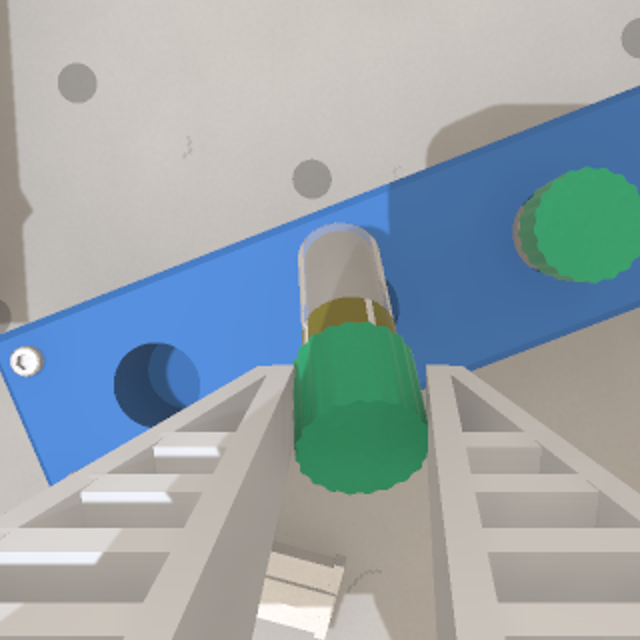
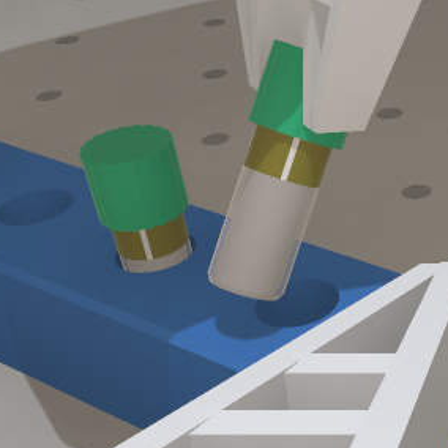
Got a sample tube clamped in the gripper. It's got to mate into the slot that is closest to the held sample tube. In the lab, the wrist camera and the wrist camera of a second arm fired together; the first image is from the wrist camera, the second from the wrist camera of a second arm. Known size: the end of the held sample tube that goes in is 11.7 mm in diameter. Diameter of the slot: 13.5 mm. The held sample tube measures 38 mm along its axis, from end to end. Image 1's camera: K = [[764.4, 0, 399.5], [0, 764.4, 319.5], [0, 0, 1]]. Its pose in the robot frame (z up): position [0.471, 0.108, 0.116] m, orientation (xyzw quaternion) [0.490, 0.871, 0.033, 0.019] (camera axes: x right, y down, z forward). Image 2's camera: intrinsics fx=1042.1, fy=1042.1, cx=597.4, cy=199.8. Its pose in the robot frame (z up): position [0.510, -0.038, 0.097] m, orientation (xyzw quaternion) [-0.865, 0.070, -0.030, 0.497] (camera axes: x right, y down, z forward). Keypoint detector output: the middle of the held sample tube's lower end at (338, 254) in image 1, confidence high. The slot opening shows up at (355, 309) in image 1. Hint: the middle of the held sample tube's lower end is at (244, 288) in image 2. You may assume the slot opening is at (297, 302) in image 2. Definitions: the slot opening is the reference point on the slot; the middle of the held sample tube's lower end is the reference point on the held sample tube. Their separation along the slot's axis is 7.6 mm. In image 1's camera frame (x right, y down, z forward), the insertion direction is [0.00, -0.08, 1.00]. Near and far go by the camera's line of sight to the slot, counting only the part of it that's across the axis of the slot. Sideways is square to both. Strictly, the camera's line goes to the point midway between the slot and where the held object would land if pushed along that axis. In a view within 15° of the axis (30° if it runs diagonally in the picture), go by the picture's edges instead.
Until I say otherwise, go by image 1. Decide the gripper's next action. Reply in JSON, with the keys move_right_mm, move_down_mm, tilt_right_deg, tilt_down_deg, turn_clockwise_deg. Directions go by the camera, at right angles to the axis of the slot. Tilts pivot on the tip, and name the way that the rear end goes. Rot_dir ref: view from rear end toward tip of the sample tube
{"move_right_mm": 1.9, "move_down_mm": 8.4, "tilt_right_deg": -8, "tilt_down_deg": -33, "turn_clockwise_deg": 0}
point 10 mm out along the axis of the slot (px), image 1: (351, 313)
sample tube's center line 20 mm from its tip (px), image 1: (350, 342)
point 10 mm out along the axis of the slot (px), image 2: (286, 251)
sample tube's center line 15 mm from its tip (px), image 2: (274, 196)
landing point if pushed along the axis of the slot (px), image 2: (253, 328)
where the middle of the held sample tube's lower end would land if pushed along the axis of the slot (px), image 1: (342, 255)
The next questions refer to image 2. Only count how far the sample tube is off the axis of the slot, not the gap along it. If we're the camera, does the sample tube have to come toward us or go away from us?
away from us
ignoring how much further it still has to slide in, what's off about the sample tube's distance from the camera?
it's too close
